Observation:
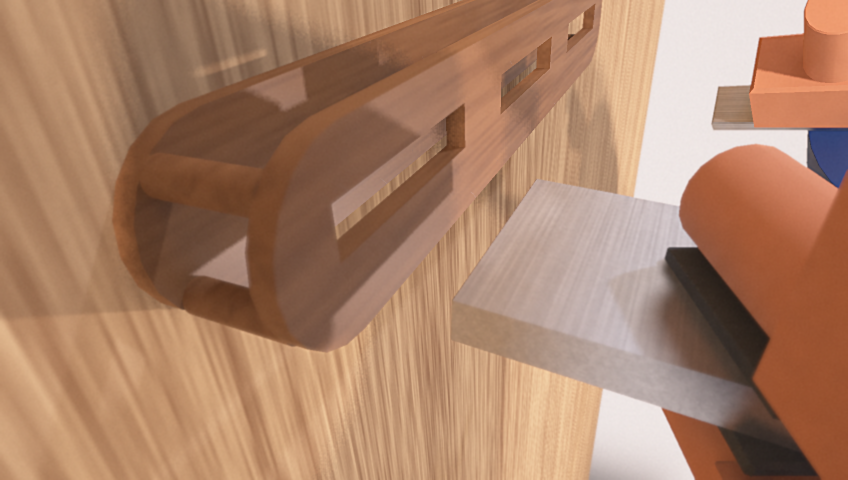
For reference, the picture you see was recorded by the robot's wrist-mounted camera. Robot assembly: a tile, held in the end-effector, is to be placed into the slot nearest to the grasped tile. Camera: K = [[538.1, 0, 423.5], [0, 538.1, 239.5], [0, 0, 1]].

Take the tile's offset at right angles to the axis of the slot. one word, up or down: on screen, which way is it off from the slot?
down
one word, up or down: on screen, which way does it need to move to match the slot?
up
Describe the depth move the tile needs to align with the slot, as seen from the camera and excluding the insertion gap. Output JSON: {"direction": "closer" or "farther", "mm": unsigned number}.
{"direction": "closer", "mm": 9.9}
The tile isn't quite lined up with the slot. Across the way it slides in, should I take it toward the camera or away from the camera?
toward
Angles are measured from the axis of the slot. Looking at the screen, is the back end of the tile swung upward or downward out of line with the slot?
downward
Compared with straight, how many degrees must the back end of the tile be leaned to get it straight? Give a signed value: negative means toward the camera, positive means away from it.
-2°
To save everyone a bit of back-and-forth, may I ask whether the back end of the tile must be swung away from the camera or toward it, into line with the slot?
Toward
